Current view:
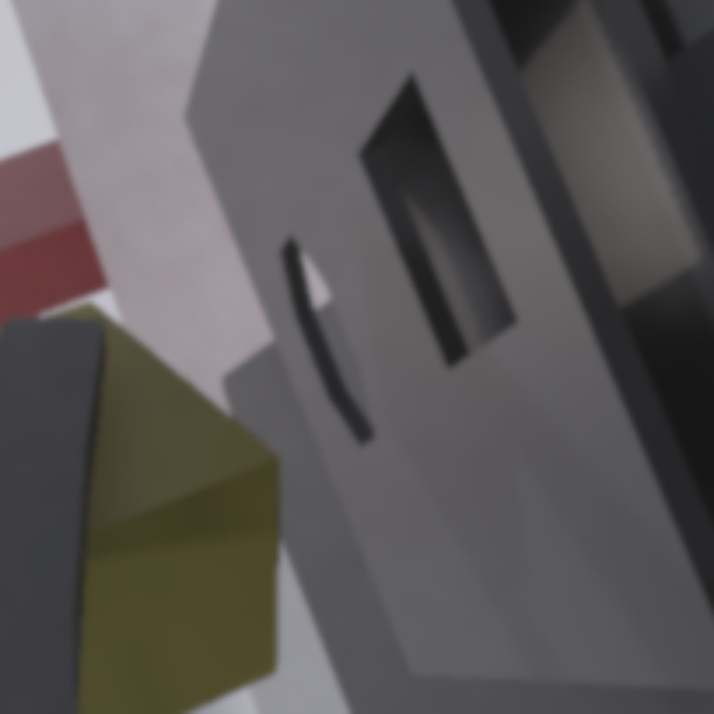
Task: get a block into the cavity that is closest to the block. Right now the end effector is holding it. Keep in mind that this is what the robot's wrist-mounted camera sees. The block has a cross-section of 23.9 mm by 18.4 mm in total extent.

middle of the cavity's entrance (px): [431, 231]
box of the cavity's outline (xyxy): [357, 70, 518, 370]
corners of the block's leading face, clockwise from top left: [94, 299], [284, 455], [280, 670], [102, 502]
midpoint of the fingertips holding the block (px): [63, 459]
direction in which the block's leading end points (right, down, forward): [0.81, -0.29, 0.51]
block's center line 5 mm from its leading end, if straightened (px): [120, 507]
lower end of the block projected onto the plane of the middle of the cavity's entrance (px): [491, 357]

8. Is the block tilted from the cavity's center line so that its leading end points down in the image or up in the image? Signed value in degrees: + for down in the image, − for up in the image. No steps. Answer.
1

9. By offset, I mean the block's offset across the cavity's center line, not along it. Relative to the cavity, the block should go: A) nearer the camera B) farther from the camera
B

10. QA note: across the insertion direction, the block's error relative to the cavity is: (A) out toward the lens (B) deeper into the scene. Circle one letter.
A

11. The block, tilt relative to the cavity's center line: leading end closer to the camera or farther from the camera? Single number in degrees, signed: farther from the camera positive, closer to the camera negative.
20

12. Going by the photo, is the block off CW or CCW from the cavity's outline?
It's off 44° CW.
